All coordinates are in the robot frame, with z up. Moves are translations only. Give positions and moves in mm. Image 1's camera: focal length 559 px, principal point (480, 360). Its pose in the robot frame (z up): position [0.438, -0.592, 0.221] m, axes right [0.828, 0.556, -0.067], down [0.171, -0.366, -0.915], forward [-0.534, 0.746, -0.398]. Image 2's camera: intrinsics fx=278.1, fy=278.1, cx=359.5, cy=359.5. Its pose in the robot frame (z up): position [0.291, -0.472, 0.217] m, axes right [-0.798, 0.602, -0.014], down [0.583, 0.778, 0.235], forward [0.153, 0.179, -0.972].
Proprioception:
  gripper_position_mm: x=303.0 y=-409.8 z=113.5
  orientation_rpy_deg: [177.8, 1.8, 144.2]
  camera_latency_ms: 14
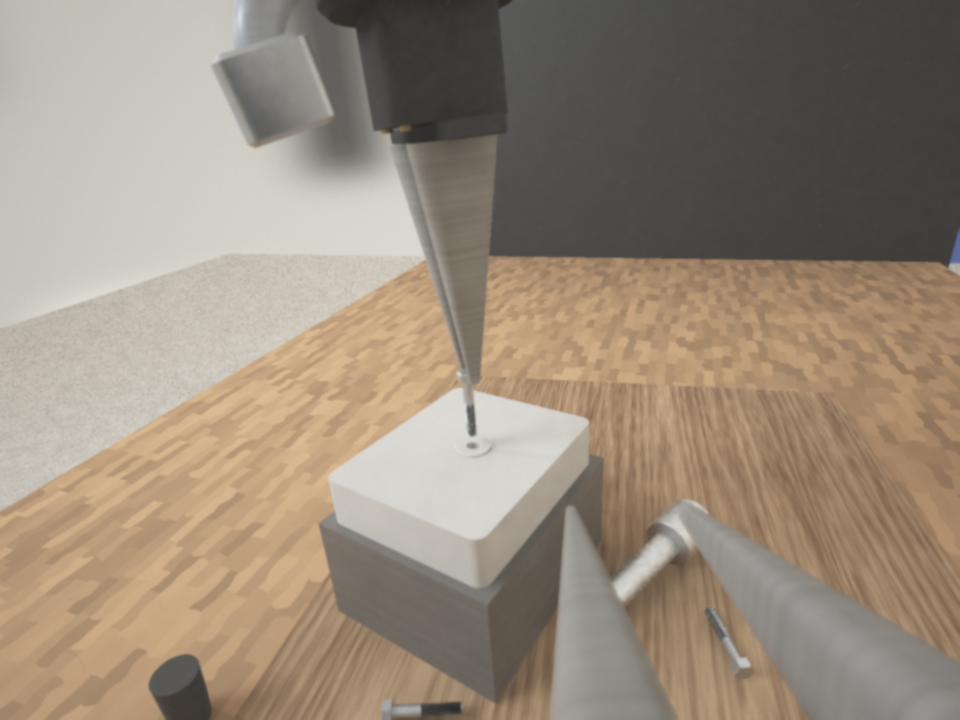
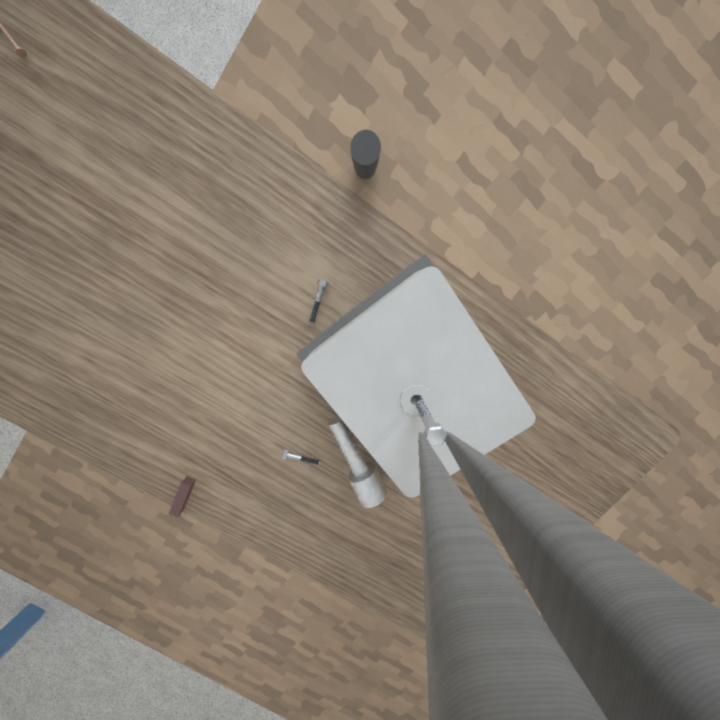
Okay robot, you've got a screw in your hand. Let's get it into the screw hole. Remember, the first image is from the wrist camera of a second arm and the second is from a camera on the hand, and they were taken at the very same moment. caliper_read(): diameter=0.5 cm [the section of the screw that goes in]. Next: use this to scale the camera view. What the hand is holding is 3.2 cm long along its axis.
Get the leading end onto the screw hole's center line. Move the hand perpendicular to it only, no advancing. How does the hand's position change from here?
x=0.6 y=-0.3 z=0.0
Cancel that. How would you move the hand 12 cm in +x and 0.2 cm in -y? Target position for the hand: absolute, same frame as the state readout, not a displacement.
x=423.0 y=-411.8 z=113.5
